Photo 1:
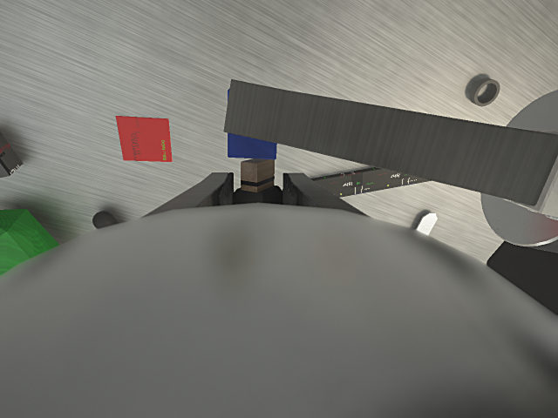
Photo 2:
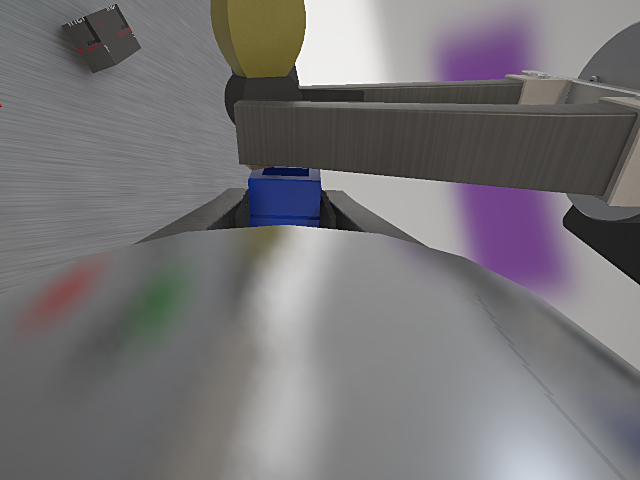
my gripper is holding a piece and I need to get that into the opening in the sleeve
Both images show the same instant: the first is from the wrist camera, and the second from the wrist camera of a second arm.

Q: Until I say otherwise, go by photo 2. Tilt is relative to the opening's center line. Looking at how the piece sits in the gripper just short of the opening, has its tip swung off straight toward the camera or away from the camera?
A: Its tip has swung 2° away from the camera.
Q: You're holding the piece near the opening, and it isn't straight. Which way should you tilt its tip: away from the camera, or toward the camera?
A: toward
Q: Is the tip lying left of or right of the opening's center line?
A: Left
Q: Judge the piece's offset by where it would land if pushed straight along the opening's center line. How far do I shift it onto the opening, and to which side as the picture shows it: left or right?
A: 7 mm to the right
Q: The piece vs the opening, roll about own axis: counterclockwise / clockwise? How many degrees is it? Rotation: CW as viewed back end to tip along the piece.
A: 30 degrees counterclockwise
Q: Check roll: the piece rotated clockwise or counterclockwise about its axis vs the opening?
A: Counterclockwise
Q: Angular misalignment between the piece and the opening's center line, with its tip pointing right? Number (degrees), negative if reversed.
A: 2
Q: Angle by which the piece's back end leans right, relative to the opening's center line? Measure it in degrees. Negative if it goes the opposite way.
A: -2
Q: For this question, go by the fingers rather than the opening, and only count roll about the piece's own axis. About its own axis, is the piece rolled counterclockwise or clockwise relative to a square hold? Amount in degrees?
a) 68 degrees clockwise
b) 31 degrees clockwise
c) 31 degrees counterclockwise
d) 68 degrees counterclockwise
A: c
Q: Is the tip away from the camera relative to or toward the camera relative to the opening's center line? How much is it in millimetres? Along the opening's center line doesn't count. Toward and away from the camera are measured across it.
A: 1 mm toward
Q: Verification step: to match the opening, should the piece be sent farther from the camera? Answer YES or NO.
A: YES
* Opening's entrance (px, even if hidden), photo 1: [253, 154]
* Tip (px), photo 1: [258, 160]
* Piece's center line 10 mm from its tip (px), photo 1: [258, 183]
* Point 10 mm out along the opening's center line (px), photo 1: [252, 179]
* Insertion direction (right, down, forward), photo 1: [0.05, -0.96, -0.28]
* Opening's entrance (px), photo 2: [286, 171]
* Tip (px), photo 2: [266, 164]
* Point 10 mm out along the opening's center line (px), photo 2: [286, 142]
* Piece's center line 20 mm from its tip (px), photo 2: [263, 101]
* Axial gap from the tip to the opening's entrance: 3 mm
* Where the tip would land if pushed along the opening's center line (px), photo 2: [266, 172]
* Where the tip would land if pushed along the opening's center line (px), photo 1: [258, 152]
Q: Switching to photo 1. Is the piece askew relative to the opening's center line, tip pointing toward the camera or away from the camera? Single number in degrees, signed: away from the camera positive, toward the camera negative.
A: -2
